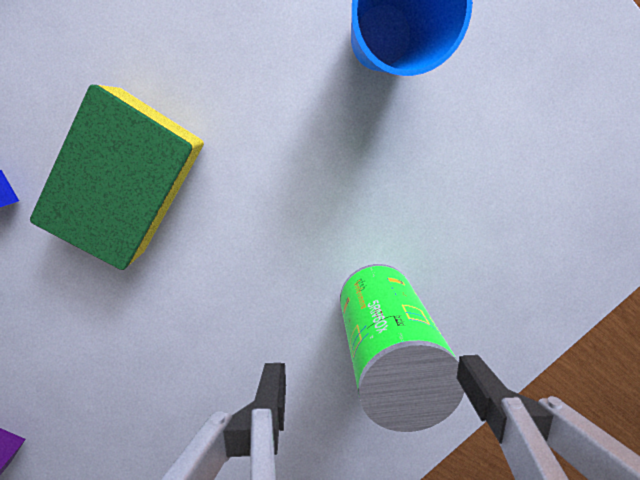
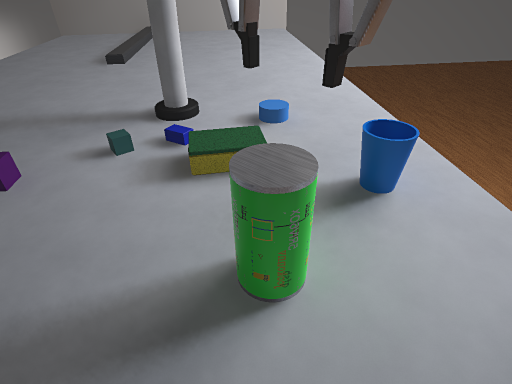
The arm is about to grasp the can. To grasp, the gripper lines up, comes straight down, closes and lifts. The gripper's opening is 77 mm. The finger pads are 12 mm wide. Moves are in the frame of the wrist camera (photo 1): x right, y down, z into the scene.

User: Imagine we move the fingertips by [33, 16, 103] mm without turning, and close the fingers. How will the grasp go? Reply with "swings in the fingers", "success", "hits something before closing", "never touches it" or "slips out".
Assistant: success

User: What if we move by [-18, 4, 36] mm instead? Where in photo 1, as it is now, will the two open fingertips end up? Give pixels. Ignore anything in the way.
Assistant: [257, 356] and [399, 351]

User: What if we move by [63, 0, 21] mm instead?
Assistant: [416, 358] and [566, 352]
